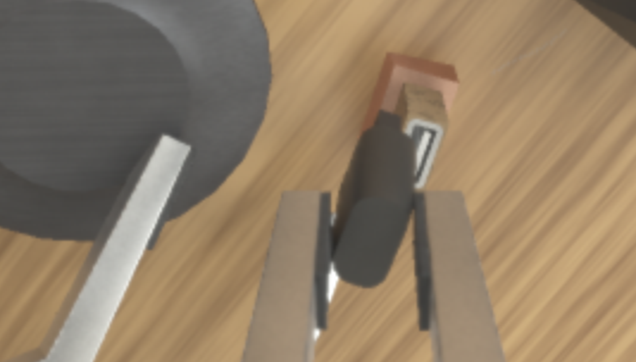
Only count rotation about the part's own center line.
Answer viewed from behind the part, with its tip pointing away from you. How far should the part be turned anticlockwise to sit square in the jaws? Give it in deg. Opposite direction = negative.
20

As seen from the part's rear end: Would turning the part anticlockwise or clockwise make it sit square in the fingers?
anticlockwise

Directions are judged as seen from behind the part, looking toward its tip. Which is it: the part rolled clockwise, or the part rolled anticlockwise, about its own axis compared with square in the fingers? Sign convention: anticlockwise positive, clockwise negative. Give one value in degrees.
-20

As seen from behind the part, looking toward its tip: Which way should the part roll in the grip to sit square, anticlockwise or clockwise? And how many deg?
anticlockwise, 20 degrees
